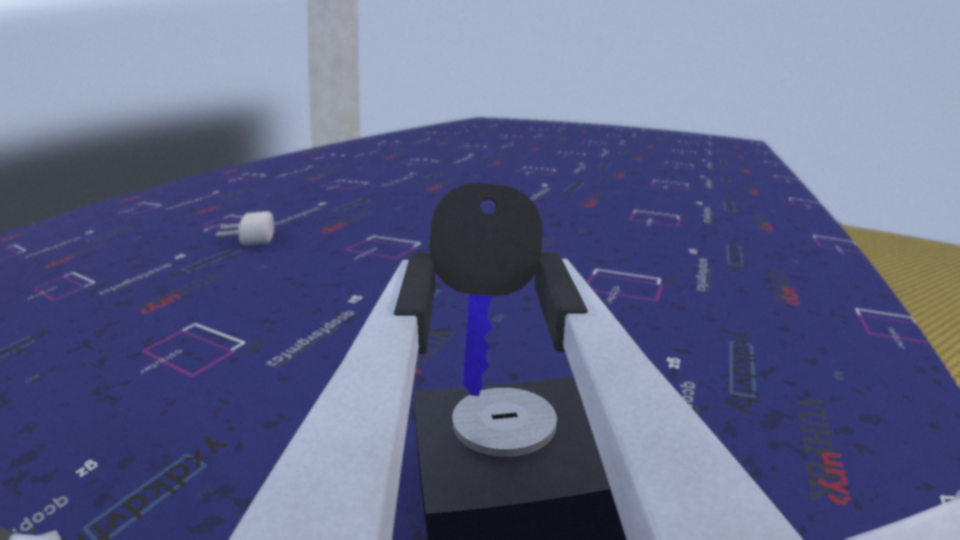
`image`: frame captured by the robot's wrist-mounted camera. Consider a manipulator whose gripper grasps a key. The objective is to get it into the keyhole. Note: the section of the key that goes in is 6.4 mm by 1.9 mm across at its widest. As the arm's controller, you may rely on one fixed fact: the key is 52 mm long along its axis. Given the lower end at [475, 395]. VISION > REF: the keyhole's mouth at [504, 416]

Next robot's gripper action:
Swing the key's top 3° left and 21° closer to the camera, pivoting on its lower end. Twist it 8° counterclockwise, as seen from its top. Shift the key 0.8 cm right and 0.2 cm farther from the camera. Then guide it straight in.
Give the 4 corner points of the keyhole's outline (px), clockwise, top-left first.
[490, 414], [516, 412], [518, 417], [492, 420]
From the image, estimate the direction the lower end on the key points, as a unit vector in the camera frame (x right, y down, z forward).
[-0.07, 1.00, -0.02]
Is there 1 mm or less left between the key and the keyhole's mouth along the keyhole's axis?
no
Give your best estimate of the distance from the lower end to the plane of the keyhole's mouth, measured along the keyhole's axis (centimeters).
0.8
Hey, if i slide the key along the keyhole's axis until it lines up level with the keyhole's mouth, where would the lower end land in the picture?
[475, 419]
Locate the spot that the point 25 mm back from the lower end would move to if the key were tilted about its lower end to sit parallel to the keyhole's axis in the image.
[474, 304]
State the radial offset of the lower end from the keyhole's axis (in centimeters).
0.8
